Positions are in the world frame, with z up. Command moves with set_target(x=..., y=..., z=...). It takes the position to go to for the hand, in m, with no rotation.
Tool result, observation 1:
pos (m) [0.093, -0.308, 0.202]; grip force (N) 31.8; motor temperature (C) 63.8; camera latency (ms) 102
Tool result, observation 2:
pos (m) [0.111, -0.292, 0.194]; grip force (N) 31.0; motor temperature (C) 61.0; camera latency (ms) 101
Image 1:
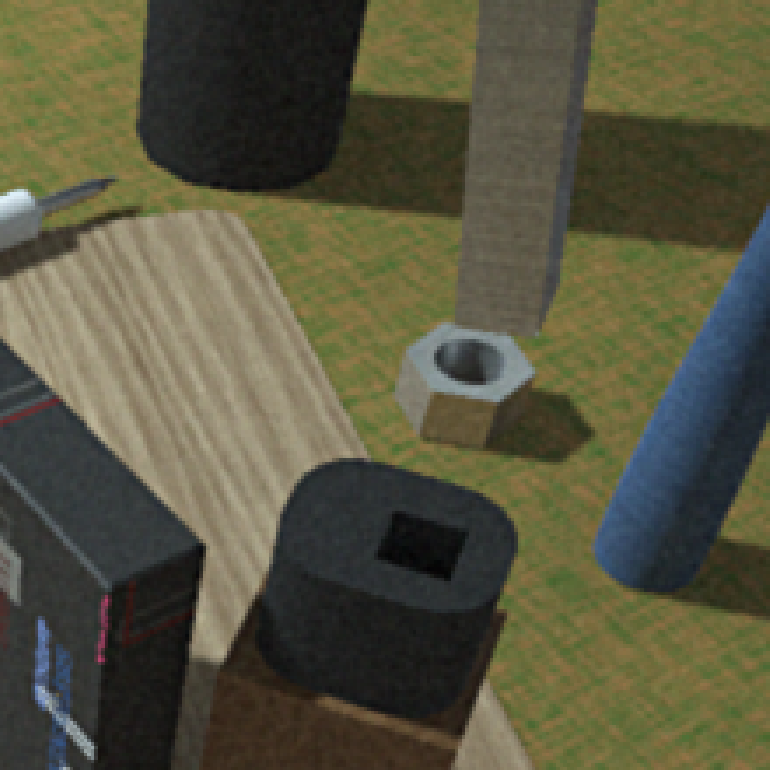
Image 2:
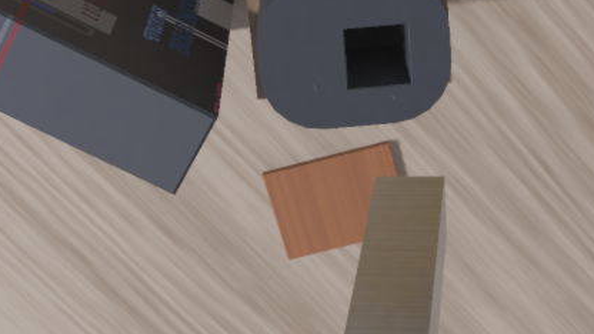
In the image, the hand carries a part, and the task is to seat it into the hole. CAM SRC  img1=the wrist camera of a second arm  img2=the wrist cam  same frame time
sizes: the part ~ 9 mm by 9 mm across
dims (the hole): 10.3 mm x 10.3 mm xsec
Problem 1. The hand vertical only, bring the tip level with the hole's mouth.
set_target(x=0.111, y=-0.292, z=0.152)
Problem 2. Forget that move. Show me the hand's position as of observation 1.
[0.093, -0.308, 0.202]
